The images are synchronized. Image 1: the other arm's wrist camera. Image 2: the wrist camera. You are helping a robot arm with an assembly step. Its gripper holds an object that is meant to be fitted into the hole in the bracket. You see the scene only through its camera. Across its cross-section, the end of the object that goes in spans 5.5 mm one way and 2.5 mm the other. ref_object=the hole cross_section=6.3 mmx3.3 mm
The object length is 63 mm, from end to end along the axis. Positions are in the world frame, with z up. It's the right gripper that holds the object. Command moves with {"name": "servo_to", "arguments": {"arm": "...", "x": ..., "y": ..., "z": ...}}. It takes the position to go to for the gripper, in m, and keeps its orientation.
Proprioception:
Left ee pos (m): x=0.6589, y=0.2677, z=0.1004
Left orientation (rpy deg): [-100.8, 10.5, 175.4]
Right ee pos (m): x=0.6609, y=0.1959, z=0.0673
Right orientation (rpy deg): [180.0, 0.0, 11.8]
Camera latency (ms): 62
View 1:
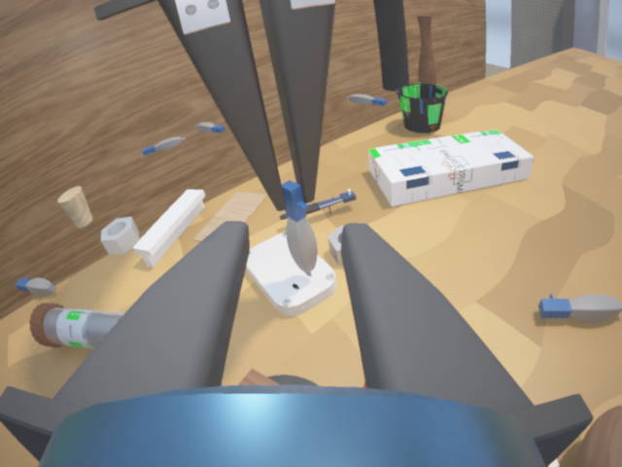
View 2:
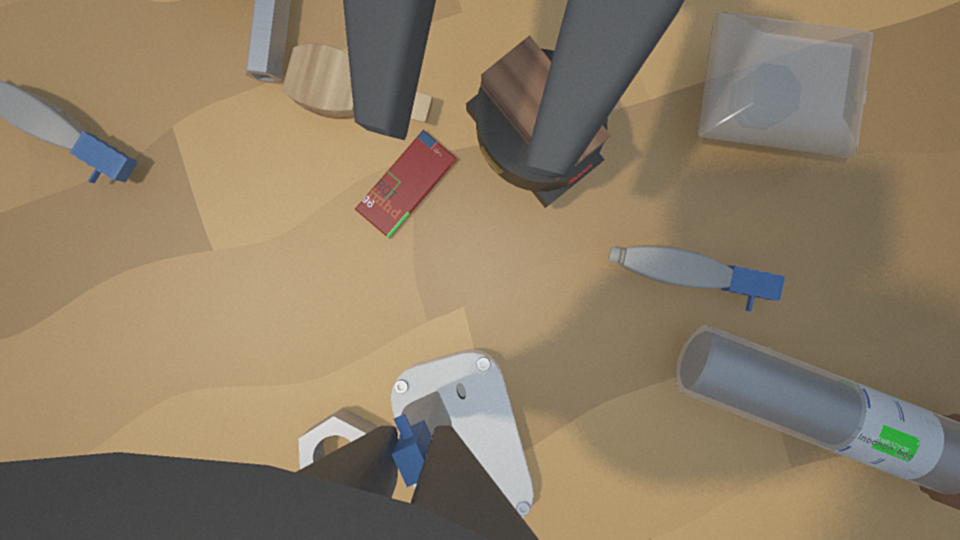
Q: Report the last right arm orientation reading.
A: [180.0, 0.0, 11.8]
